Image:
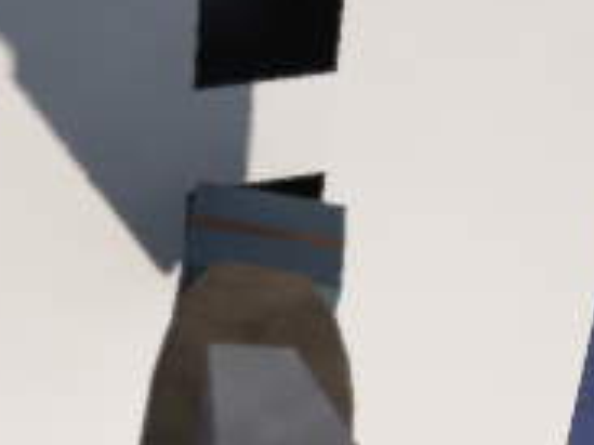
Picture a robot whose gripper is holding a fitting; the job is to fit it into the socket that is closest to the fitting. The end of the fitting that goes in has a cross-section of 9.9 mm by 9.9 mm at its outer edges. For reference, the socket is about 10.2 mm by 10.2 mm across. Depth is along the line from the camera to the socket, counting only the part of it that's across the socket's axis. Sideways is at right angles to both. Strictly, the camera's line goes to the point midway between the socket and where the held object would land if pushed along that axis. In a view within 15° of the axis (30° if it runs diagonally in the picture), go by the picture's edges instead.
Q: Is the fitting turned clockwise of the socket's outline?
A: Yes.
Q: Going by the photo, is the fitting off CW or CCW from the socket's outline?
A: It's off 5.3° CW.
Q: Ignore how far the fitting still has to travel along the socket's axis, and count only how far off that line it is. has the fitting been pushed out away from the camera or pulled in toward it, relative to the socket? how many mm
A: pulled in toward the camera, 2.0 mm
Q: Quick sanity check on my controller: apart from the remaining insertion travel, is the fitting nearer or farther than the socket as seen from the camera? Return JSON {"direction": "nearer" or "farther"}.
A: {"direction": "nearer"}
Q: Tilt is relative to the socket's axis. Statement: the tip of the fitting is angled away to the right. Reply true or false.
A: true
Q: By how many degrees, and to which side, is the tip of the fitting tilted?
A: 24.0° to the right
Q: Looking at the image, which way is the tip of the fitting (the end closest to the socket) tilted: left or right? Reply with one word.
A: right
